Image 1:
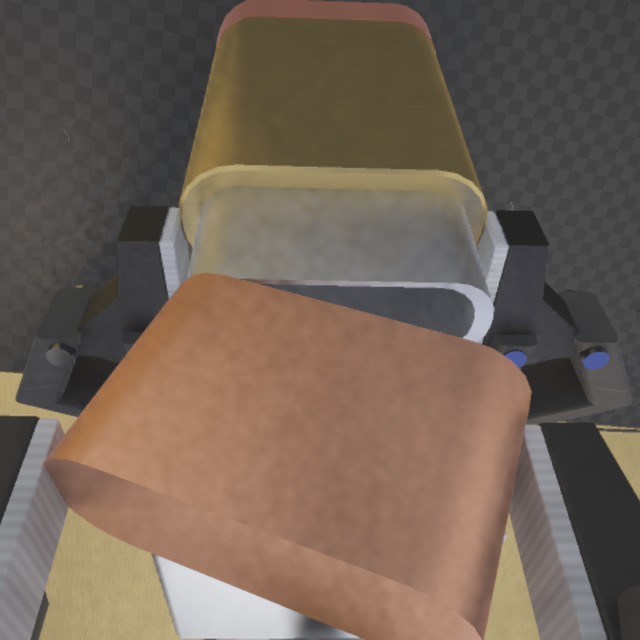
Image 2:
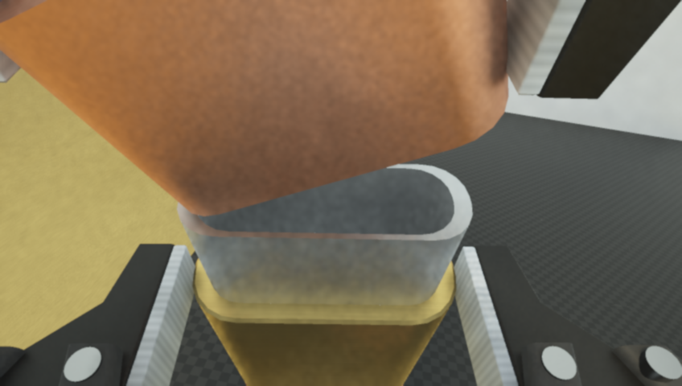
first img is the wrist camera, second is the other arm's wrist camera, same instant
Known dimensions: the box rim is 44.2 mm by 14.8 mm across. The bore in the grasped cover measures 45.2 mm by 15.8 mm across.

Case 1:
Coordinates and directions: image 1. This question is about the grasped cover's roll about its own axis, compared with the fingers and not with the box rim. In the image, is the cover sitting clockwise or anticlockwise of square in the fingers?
anticlockwise

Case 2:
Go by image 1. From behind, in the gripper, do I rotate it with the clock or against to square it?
with

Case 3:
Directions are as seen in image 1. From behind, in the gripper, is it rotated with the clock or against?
against

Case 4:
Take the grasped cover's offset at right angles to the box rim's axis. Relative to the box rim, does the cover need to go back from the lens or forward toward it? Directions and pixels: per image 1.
Back from the lens, 3.3 mm.

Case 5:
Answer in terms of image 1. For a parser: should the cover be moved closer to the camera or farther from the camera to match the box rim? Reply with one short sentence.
It should be moved farther from the camera.

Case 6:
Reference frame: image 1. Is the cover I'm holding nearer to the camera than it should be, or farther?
It's nearer than it should be.

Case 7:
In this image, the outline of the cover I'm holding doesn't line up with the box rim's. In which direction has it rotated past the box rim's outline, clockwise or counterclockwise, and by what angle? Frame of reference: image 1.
Counterclockwise, 3°.

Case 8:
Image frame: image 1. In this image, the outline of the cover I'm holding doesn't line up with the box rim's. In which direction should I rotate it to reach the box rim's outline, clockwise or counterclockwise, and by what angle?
Clockwise, 3°.

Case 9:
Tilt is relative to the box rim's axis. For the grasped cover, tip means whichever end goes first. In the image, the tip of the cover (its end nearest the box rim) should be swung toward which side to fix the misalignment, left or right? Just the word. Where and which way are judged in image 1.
left

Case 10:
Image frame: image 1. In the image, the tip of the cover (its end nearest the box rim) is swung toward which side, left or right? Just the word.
right
